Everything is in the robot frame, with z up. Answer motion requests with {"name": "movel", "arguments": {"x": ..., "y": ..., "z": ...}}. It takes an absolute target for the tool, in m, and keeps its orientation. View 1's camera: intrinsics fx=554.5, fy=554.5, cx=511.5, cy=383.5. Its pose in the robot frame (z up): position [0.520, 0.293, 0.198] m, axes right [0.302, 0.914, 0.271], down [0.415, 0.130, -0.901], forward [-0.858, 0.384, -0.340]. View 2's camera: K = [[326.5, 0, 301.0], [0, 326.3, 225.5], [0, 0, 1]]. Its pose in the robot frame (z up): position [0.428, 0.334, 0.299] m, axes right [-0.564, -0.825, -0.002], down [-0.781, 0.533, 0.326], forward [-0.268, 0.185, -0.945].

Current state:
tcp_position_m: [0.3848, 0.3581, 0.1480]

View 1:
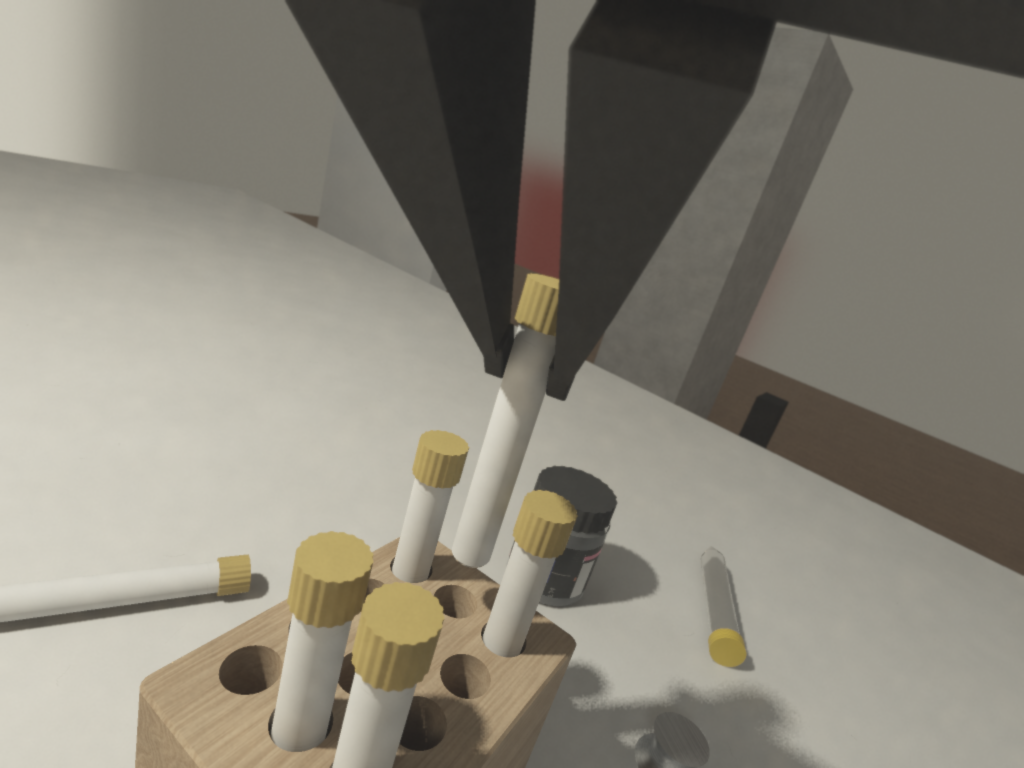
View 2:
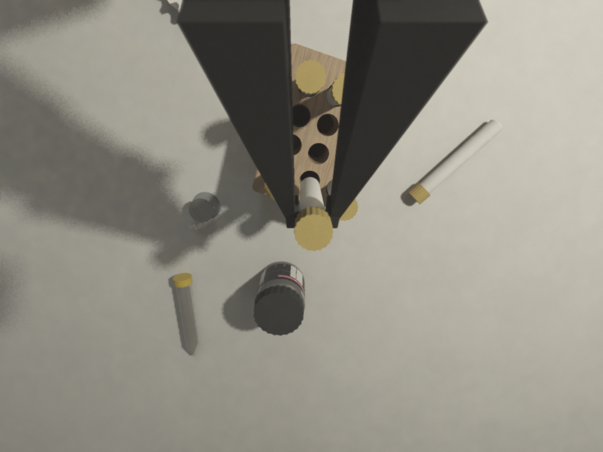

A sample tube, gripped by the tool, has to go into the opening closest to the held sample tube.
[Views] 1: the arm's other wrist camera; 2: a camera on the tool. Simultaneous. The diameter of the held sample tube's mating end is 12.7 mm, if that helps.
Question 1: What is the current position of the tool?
[0.3848, 0.3581, 0.1480]

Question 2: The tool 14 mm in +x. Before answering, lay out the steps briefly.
Now at [0.3848, 0.3581, 0.1480]
Move by [0.0140, 0.0000, 0.0000]
x: 0.3848 + 0.0140 = 0.3988
y: 0.3581 + 0.0000 = 0.3581
z: 0.1480 + 0.0000 = 0.1480
Final answer: {"name": "movel", "arguments": {"x": 0.3988, "y": 0.3581, "z": 0.1480}}
